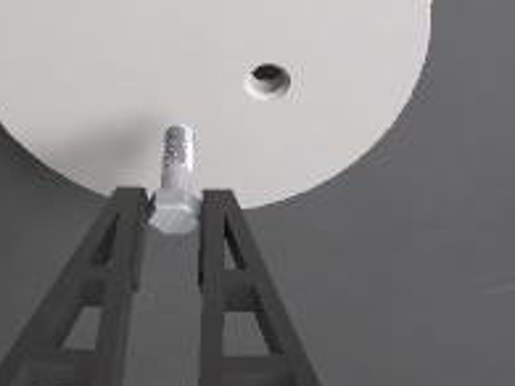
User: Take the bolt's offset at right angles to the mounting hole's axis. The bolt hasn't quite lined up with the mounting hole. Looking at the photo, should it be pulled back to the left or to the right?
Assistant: It should be pulled back to the right.

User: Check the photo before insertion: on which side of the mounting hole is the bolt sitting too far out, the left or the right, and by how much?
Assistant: The left, 18 mm

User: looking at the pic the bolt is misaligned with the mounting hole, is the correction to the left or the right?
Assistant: to the right

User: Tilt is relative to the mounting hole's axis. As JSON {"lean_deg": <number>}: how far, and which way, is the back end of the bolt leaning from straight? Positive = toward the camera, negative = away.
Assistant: {"lean_deg": -10}

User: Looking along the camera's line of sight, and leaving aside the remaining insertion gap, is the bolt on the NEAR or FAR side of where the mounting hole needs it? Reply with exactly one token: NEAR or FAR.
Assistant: FAR

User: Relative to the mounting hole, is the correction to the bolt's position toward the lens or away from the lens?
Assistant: Toward the lens

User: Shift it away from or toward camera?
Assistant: Toward
